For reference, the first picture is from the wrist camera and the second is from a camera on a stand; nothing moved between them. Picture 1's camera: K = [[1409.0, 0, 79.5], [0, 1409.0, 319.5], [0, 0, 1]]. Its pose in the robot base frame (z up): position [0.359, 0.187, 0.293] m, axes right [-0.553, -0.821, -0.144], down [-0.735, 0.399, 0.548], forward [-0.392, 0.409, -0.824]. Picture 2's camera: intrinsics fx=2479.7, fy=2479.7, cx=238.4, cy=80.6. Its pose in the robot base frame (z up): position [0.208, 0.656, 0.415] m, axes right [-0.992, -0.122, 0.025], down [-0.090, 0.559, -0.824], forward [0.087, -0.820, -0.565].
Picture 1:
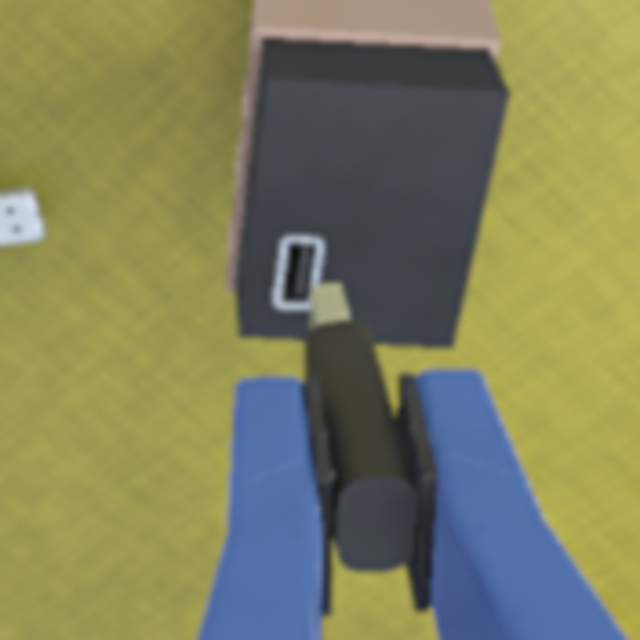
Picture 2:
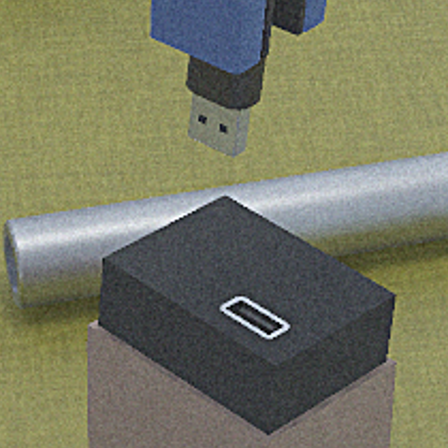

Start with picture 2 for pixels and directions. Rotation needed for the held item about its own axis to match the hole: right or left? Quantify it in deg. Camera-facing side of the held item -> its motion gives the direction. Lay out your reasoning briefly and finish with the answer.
Across its leading end, its midline runs from (193, 133) to (239, 154)
Matched to the hole, that would run from (195, 132) to (237, 156)
So it's rolled about 7° right
Answer: Left, 7°
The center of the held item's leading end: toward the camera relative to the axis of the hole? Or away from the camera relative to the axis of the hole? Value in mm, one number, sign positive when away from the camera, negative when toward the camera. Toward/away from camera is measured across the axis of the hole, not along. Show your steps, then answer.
Picture 2: leading end at (216, 143), hole at (254, 317)
Picture 1: leading end at (325, 317), hole at (298, 273)
Let g be the gap along the axis, d the offset away from picture 2's camera, and s the offset to the right in picture 2
s ≈ -11.8 mm
In picture 2 it looks 34.6 mm out along the axis: 0.81 g + 0.58 d + 0.01 s = 34.6
In picture 1 it looks 3.0 mm across the axis (right is positive): 0.9 d + 0.43 s = 3.0
Solving: g = 36.4 mm, d = 9.0 mm
Answer: 9.0
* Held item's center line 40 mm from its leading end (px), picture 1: (368, 494)
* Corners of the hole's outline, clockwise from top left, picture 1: (288, 241), (317, 243), (308, 303), (280, 302)
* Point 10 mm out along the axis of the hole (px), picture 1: (303, 304)
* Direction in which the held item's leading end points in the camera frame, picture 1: [0.01, -0.56, 0.83]
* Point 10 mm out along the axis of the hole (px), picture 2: (259, 278)
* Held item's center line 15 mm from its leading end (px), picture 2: (224, 80)
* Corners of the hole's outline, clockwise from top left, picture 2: (225, 308), (241, 299), (284, 326), (268, 335)
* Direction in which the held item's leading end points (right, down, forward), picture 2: [-0.12, 0.87, 0.48]
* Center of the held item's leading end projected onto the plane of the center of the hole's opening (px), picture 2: (202, 287)
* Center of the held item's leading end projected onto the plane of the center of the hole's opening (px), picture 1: (305, 199)
